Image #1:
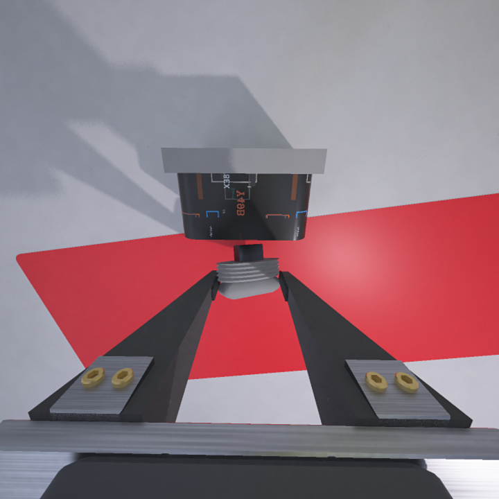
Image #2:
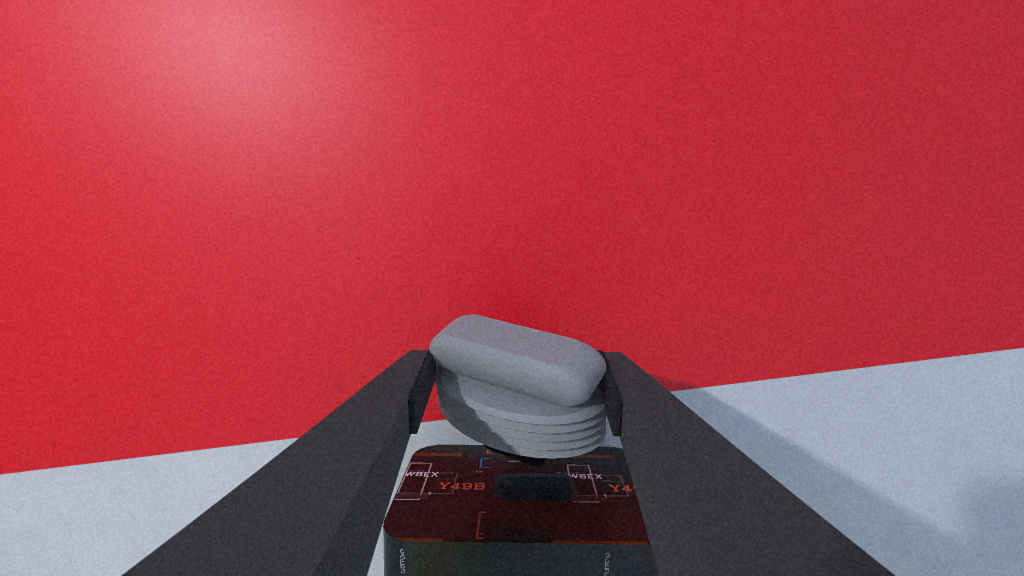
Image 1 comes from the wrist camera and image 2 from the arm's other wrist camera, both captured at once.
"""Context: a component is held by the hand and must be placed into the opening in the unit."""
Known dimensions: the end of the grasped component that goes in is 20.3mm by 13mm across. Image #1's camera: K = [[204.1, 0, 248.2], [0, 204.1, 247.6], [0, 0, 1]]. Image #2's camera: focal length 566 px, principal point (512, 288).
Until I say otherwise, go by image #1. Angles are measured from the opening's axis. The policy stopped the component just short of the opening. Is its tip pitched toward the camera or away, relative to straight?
Its tip is pitched away from the camera.
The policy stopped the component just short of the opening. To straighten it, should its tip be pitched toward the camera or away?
Its tip should be pitched toward the camera.
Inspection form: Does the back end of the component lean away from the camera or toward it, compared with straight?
The back end leans 22° toward the camera.
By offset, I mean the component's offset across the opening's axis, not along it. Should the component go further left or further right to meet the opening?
left
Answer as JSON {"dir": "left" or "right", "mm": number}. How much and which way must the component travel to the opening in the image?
{"dir": "left", "mm": 4.4}
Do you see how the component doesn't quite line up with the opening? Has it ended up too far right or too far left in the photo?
It's ended up too far right.
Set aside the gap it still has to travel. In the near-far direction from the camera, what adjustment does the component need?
Move it farther from the camera.
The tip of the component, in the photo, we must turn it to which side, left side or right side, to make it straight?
right
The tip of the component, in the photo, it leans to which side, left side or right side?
left
